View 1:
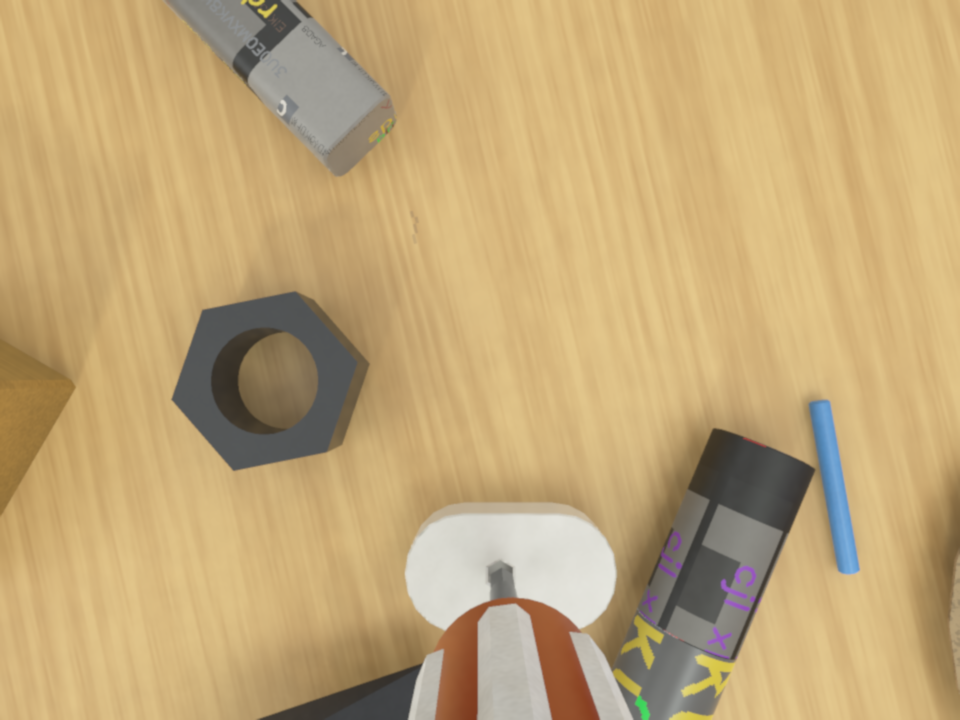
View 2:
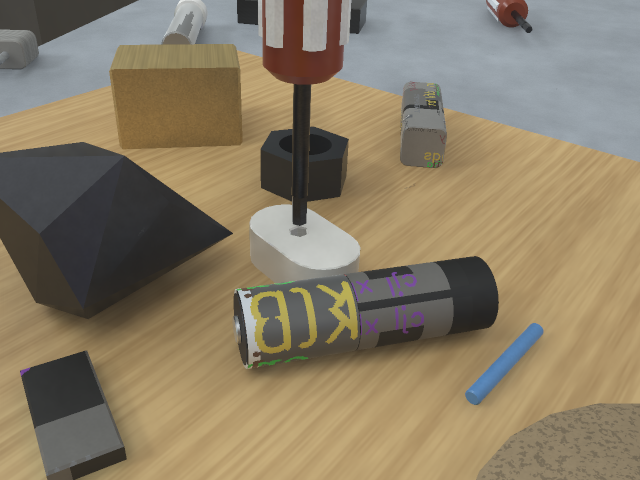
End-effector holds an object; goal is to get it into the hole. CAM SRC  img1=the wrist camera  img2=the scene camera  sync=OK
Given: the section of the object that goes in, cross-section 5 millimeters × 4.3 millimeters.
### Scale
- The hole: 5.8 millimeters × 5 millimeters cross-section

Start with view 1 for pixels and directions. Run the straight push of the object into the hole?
Yes. It's lined up and straight, so push it straight in.
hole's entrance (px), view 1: (500, 575)
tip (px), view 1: (501, 580)
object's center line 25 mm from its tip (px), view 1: (506, 620)
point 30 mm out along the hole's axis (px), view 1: (505, 624)
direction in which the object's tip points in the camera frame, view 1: [0.00, 0.02, 1.00]
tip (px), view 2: (299, 222)
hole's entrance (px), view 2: (298, 231)
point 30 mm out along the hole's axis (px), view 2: (300, 144)
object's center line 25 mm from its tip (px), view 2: (300, 149)
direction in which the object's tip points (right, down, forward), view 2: [-0.04, 0.85, 0.53]
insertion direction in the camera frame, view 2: [-0.04, 0.84, 0.53]
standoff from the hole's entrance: 3.3 mm
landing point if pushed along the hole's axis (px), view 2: (298, 231)
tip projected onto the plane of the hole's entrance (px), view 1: (501, 575)
